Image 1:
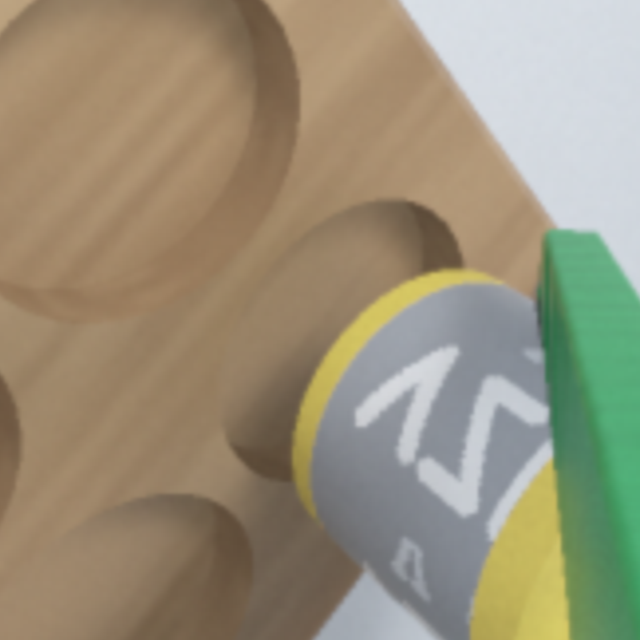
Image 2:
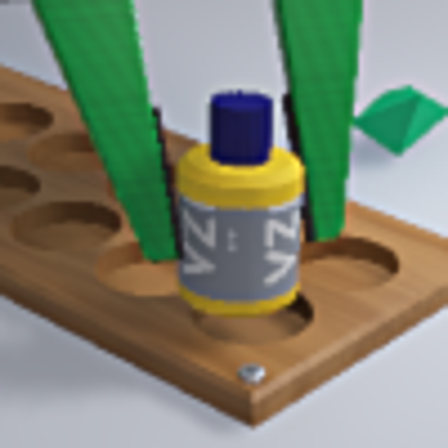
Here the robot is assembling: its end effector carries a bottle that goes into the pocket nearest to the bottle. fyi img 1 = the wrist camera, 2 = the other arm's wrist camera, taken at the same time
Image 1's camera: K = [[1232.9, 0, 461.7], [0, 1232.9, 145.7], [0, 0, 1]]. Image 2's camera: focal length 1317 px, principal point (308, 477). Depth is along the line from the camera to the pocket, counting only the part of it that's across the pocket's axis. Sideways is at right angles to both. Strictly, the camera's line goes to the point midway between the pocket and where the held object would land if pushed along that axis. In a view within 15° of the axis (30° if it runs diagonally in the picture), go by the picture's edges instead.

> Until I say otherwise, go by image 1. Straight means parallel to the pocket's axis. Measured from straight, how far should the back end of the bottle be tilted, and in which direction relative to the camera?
5°, away from the camera

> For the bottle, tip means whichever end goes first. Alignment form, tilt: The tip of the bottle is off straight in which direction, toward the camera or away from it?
The tip is off straight by 5° away from the camera.

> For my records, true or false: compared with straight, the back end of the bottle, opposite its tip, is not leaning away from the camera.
True

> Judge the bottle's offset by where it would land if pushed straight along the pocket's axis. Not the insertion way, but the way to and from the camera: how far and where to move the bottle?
4.1 mm closer to the camera

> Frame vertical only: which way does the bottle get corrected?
Toward the top
